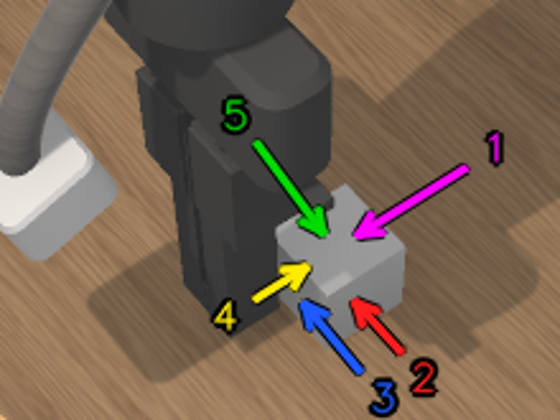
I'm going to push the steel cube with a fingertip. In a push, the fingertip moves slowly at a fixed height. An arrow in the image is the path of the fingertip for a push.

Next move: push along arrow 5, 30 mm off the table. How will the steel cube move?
It slides along with almost no turn.
